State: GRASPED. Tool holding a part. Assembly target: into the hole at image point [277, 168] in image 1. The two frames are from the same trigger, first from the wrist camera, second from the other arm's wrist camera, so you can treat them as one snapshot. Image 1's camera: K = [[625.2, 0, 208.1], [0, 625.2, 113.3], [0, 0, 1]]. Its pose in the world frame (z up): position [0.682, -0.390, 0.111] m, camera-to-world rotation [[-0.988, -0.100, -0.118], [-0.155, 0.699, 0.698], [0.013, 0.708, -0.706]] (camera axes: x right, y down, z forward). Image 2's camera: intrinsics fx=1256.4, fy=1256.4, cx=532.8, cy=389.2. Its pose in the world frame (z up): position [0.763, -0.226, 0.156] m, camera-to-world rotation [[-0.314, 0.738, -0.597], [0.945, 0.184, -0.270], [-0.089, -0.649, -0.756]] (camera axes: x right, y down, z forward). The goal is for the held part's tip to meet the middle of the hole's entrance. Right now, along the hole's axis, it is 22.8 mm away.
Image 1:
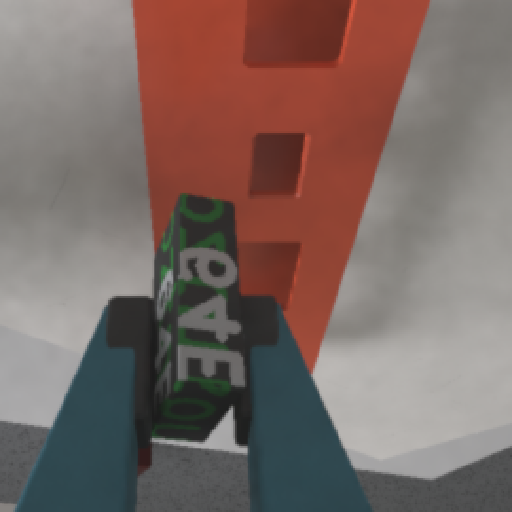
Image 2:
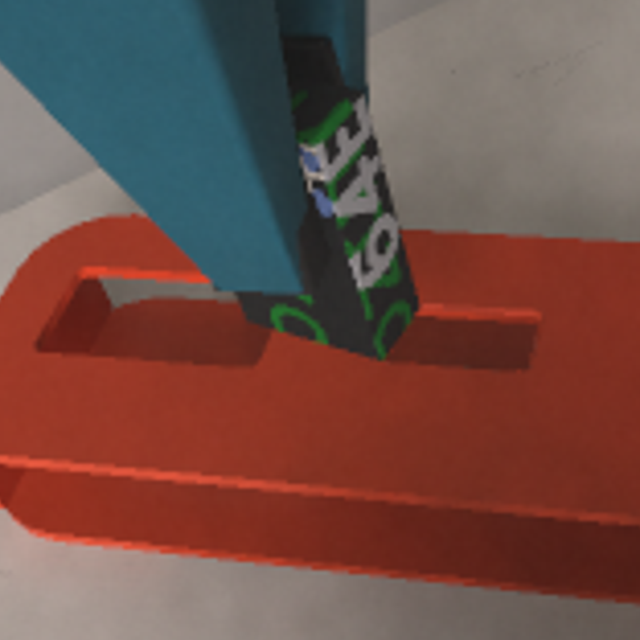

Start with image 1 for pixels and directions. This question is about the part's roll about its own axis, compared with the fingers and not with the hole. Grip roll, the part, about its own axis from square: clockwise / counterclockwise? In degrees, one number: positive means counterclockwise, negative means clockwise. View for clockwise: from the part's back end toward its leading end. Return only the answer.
-16
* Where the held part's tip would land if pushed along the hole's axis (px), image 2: (367, 429)
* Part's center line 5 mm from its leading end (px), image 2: (324, 288)
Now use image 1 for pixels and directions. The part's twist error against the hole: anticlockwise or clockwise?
The twist error is clockwise.
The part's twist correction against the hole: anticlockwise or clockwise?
The twist correction is anticlockwise.
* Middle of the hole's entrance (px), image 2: (462, 336)
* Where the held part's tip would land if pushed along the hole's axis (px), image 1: (193, 139)
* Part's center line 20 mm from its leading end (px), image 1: (192, 331)
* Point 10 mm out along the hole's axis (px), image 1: (282, 204)
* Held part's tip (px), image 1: (192, 229)
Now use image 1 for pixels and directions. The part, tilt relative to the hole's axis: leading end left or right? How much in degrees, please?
1 deg left
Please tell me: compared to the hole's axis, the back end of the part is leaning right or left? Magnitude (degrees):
1 deg right
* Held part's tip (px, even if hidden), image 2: (333, 316)
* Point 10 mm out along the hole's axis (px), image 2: (452, 288)
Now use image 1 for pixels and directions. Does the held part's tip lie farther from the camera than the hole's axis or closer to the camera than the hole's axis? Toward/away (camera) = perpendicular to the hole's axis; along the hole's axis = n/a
Closer
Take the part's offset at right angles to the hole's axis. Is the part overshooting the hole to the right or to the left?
left
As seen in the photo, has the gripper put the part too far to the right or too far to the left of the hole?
It has put it too far to the left.
